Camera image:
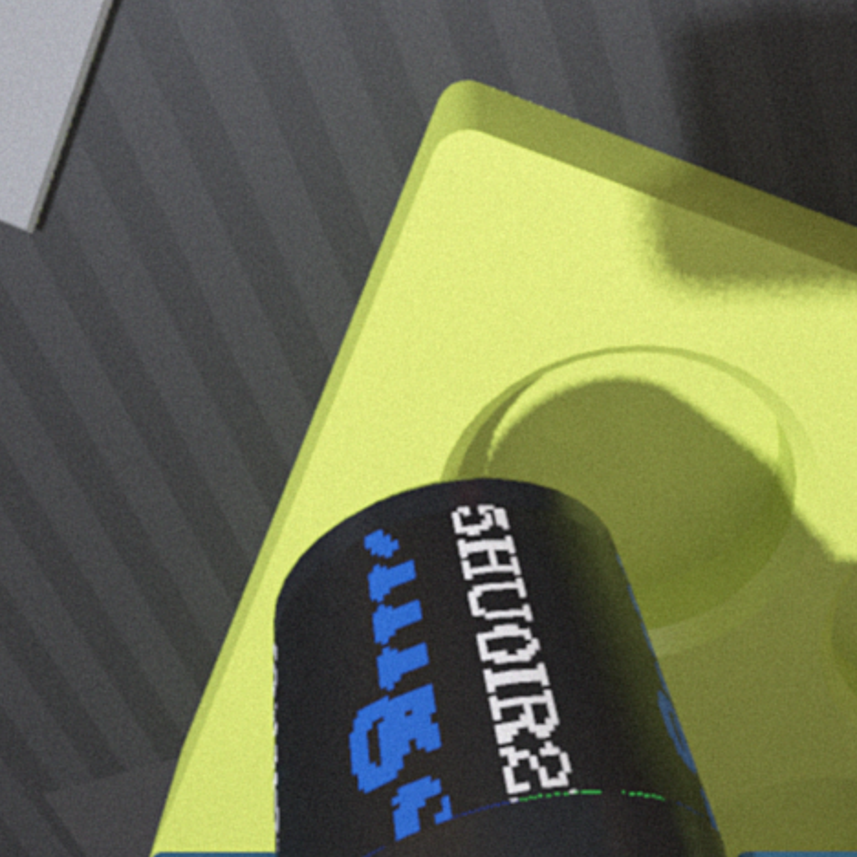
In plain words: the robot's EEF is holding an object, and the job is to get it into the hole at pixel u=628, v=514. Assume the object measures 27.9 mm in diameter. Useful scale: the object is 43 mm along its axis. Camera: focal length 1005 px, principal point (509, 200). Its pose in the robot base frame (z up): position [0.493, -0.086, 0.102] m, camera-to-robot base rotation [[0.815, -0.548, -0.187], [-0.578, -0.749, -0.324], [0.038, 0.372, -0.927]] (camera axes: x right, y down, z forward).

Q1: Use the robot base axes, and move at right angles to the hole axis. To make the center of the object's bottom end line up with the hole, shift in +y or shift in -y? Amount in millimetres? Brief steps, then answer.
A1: Move right ≈ 17.3 mm, along [0.87, -0.49, 0.00]
Move away from the camera ≈ 12.1 mm, along [-0.49, -0.87, 0.00]
y: 17.3 × -0.49 + 12.1 × -0.87 = -19.0 mm
So: -y, 19.0 mm
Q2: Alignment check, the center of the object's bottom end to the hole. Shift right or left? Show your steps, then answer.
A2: Leading end at (447, 581), hole at (628, 514)
Gap along the axis ≈ 20.3 mm
Pushed straight in, it lands at (451, 435)
Its miss has a component of 167.5 px left
Scale that way ≈ 9.71 px/mm
Offset = 167.5 / 9.71 = 17.3 mm
So: right
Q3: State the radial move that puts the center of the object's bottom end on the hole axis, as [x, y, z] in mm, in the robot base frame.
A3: [9.0, -19.1, 0.0]
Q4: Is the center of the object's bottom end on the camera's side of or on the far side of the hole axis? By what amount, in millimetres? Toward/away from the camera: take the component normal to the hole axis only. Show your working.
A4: Leading end at (447, 581), hole at (628, 514)
Gap along the axis ≈ 20.3 mm
Pushed straight in, it lands at (451, 435)
Its miss has a component of 97.2 px towards the camera
Scale that way ≈ 8.0 px/mm
Offset = 97.2 / 8.0 = 12.2 mm
So: camera's side, 12.2 mm
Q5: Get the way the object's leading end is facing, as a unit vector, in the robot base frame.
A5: [-0.03, 0.24, -0.97]
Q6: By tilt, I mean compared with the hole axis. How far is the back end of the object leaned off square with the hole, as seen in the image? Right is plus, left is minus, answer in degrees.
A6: 9°
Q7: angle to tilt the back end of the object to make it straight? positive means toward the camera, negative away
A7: +11°
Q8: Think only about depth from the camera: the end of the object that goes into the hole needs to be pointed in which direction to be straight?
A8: Away from the camera
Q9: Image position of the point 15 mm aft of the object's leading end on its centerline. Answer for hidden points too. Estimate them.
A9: (480, 761)
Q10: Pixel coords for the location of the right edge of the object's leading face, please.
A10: (588, 547)
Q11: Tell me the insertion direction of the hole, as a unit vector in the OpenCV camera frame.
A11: [-0.04, -0.37, 0.93]
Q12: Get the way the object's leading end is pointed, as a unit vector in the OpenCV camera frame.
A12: [-0.20, -0.52, 0.83]
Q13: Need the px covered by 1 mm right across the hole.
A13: 9.5
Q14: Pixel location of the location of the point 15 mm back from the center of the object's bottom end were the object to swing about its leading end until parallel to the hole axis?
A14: (443, 740)
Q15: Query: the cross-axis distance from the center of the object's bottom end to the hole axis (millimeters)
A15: 21.1 mm
